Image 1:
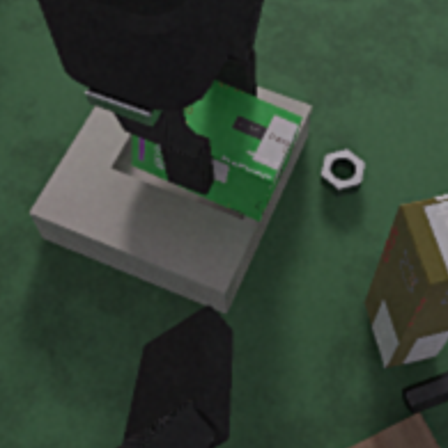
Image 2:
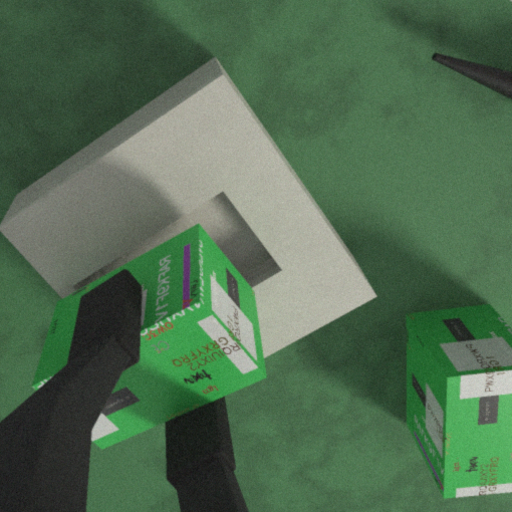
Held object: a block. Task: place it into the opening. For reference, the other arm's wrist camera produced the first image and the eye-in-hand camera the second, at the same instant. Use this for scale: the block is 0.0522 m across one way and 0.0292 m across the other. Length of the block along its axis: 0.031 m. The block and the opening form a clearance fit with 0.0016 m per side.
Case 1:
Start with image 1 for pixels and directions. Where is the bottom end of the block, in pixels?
(211, 163)
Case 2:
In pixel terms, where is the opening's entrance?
(193, 159)
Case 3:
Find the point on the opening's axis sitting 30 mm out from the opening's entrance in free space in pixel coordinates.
(189, 118)
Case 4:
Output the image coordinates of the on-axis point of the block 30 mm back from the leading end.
(218, 121)
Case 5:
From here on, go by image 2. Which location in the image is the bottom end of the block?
(153, 296)
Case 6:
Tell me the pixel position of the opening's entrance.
(176, 278)
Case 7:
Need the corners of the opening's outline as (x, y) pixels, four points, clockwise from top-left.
(72, 286), (223, 191), (282, 270), (135, 355)
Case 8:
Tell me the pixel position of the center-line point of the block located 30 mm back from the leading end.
(146, 377)
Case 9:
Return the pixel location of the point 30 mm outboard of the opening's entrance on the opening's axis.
(179, 344)
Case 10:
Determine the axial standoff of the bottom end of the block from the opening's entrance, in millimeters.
3.8 mm
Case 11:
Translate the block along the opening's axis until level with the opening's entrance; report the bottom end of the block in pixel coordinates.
(154, 289)
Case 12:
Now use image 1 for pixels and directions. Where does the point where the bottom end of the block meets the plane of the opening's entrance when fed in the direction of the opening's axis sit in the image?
(211, 167)
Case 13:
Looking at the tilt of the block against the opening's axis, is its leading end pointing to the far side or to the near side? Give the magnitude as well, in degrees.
0 degrees
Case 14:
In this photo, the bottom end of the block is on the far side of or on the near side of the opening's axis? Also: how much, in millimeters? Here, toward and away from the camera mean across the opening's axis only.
Near side, 4.5 mm
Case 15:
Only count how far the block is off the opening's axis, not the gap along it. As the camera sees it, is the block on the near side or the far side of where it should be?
the near side
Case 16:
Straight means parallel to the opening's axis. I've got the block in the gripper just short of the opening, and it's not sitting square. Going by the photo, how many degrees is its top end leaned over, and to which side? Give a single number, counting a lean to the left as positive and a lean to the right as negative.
-7°
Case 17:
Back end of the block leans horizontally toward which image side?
Right
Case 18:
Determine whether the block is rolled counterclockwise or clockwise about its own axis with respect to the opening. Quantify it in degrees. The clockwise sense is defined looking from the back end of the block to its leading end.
0 degrees
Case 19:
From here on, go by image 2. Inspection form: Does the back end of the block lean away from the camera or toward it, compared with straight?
The back end leans 6° away from the camera.
